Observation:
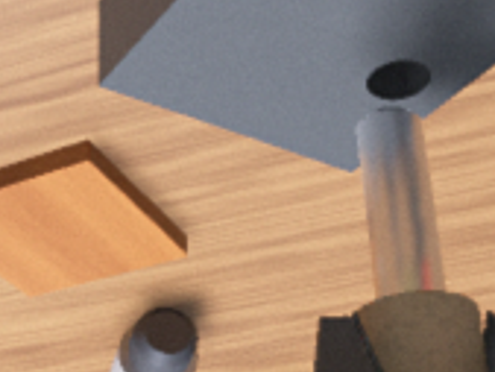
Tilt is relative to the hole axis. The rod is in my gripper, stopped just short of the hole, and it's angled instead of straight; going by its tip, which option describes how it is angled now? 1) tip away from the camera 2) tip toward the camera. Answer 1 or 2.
2

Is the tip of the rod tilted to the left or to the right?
The tip is tilted to the right.

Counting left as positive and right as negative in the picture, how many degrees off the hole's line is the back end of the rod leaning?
2°

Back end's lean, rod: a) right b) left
b

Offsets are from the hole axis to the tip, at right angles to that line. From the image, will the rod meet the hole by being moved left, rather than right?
No
